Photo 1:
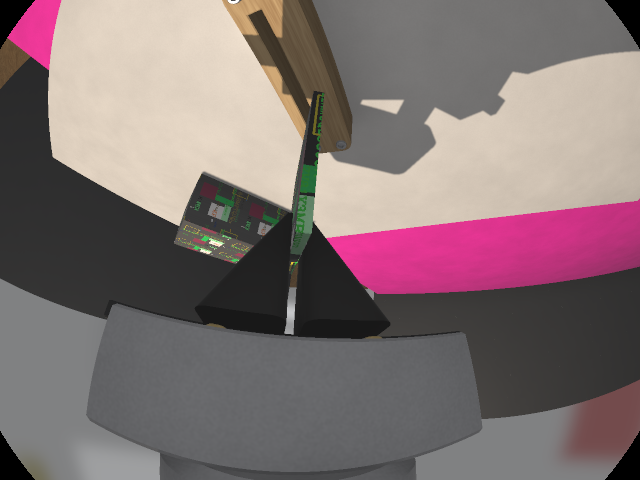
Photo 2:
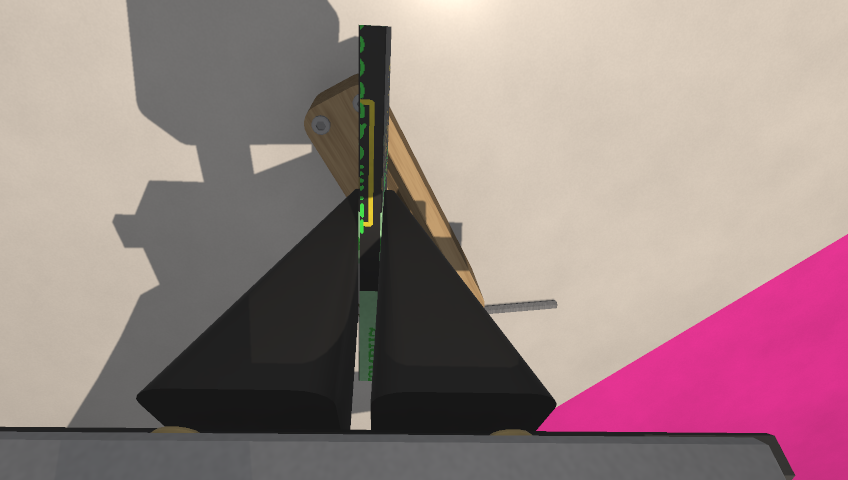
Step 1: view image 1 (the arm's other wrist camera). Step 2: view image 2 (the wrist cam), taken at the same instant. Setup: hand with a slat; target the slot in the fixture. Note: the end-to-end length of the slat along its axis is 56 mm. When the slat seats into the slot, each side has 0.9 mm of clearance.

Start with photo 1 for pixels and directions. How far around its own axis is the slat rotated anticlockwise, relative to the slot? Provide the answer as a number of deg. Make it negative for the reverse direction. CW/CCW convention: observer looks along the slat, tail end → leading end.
-29
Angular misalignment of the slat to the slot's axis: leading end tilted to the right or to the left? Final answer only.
Left
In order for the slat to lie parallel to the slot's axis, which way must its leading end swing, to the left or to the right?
Right
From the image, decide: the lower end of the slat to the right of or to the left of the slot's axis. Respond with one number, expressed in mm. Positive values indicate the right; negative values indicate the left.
15
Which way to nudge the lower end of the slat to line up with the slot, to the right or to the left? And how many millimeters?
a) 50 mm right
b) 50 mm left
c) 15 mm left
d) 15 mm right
c
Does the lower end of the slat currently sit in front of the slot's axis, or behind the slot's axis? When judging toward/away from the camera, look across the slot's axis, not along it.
Behind
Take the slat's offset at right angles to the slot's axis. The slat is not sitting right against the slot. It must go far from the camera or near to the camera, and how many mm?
Near to the camera, by 27 mm.
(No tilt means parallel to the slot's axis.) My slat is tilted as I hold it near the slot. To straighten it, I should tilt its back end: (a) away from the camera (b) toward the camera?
b
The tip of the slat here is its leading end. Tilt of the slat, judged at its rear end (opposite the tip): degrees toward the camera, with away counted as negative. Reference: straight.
-2°
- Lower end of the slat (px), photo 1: (306, 146)
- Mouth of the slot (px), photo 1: (290, 80)
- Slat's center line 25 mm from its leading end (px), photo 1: (300, 190)
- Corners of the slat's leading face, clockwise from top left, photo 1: (313, 90), (324, 92), (301, 182), (295, 181)
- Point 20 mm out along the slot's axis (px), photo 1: (279, 106)
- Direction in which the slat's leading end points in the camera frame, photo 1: [0.07, -0.95, 0.30]
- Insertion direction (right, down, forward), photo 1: [0.12, -0.93, 0.36]
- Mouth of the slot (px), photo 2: (415, 221)
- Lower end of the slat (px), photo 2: (380, 155)
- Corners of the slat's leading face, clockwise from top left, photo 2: (376, 25), (391, 26), (384, 257), (372, 257)
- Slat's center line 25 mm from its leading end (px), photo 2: (377, 182)
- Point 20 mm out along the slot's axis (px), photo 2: (421, 250)
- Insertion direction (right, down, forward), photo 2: [-0.10, -0.48, 0.87]
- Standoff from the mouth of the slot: 12 mm
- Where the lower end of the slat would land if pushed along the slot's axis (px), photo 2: (380, 142)
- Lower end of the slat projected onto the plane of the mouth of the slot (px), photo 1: (309, 129)
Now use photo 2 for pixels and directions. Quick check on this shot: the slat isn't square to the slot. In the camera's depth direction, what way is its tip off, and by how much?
Away from the camera, 3°
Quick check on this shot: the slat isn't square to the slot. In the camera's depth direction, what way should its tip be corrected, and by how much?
Toward the camera, 3°
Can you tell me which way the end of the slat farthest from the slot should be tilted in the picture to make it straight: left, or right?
Right
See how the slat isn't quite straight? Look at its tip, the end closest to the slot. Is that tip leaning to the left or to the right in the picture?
Right
